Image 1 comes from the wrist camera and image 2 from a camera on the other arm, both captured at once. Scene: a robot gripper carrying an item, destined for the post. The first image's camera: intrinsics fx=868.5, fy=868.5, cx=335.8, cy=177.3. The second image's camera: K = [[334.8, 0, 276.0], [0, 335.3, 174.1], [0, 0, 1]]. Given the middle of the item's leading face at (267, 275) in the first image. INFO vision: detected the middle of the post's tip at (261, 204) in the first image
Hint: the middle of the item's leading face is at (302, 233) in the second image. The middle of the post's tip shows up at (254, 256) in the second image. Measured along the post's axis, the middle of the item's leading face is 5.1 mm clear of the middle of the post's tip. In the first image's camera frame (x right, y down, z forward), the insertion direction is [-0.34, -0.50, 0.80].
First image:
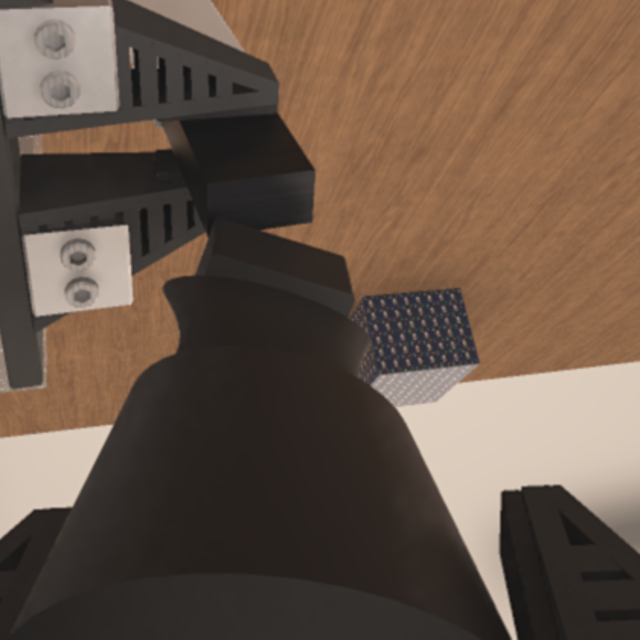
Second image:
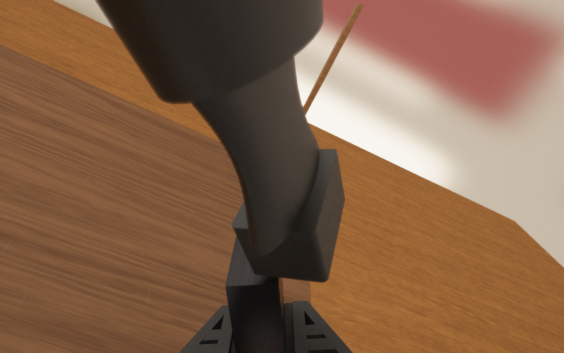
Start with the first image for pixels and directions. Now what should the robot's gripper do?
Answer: Tilt the item's back end 10° right and 15° away from the camera, pivoting on its leading end. Turn it 20° counterclockwise, as seen from its back end. Move the item 0.0041 m right and 0.0092 m toward the camera. Then slide it straight on.
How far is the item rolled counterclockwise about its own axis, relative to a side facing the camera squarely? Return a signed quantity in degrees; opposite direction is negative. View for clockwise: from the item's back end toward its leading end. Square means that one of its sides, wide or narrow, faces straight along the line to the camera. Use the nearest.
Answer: -22
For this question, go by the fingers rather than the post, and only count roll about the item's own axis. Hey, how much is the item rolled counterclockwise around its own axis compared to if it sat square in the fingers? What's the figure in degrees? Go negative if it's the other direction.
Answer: -25
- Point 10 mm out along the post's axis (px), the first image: (280, 239)
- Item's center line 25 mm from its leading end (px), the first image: (271, 364)
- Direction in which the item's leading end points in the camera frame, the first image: [-0.09, -0.36, 0.93]
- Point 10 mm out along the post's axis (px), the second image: (250, 214)
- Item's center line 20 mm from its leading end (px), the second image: (278, 151)
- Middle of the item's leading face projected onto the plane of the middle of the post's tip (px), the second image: (303, 254)
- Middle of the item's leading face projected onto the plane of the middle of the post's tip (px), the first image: (258, 256)
